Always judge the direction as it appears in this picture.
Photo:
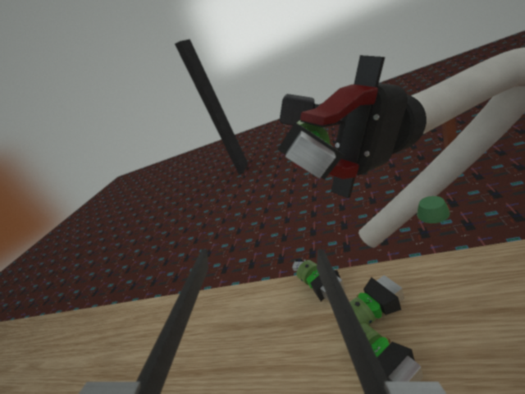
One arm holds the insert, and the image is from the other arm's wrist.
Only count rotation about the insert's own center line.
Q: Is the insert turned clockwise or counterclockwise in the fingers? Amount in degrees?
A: Clockwise, 26 degrees
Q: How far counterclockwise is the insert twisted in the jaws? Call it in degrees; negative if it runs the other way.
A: -26
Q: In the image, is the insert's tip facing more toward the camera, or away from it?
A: Toward
